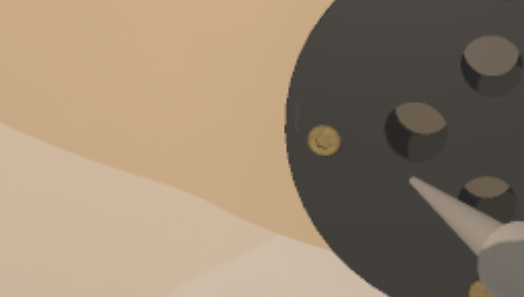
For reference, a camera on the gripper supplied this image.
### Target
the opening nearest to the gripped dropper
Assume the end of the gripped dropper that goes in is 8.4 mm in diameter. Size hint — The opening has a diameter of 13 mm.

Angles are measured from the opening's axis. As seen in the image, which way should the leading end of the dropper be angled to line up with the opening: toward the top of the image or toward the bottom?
bottom

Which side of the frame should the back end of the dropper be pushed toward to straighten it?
Left

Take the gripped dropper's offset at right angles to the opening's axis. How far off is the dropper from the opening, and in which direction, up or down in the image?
6.6 mm down
